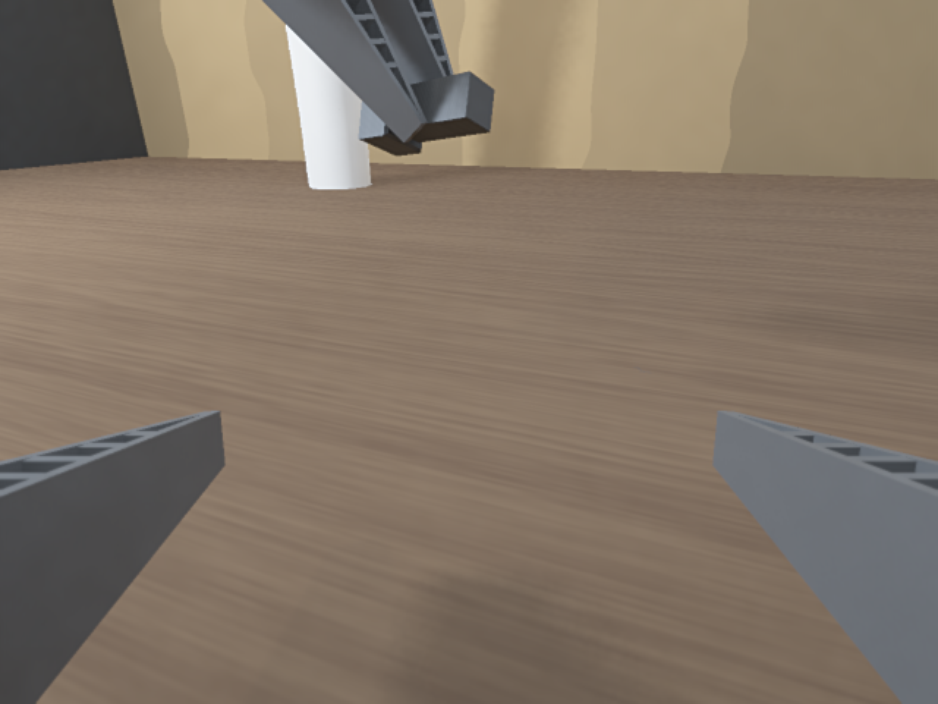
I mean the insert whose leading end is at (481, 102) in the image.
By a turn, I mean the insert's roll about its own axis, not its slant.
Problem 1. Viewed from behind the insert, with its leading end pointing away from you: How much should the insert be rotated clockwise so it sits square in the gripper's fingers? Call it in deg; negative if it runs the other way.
27.8
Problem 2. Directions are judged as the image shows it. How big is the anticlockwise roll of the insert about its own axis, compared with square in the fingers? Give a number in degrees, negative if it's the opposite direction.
-27.8
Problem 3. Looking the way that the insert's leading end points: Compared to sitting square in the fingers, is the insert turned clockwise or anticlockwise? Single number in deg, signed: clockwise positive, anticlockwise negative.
-27.8
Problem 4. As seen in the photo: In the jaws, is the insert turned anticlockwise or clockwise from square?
clockwise
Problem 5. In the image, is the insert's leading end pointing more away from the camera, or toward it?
toward
